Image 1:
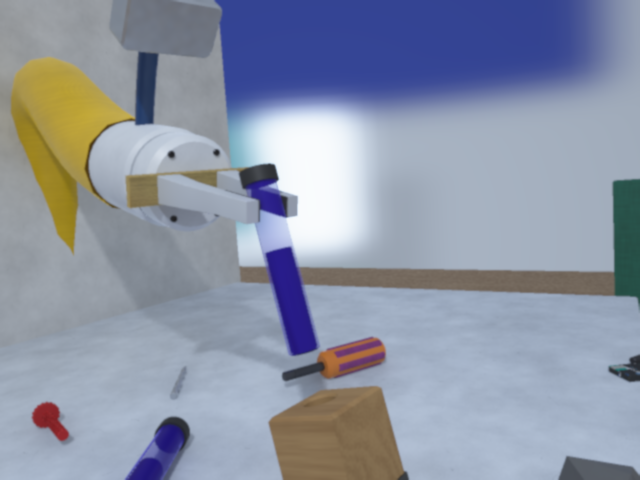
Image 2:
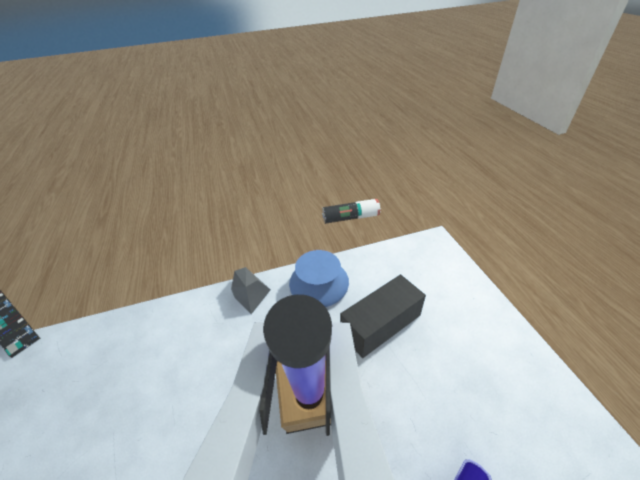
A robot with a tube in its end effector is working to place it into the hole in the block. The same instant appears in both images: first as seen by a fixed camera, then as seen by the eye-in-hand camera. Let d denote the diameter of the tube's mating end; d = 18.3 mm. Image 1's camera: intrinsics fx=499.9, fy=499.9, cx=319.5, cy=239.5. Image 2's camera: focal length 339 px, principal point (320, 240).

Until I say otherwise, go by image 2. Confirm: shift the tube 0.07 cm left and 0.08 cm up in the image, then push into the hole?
Yes. It's already straight, so go ahead.
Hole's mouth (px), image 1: (319, 399)
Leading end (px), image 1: (304, 351)
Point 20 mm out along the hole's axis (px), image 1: (310, 364)
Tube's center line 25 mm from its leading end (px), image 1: (293, 308)
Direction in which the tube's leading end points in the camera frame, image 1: [0.26, 0.96, -0.07]
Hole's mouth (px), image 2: (308, 393)
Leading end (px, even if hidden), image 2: (308, 387)
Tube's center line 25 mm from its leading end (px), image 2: (307, 378)
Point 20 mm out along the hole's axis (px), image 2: (307, 388)
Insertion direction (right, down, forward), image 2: [0.00, 0.54, 0.84]
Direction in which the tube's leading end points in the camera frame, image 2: [0.00, 0.54, 0.84]
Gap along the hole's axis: 2.78 cm
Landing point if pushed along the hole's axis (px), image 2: (309, 394)
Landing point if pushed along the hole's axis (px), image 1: (317, 400)

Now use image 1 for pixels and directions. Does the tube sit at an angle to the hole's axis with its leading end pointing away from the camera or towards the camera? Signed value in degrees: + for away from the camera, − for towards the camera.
0
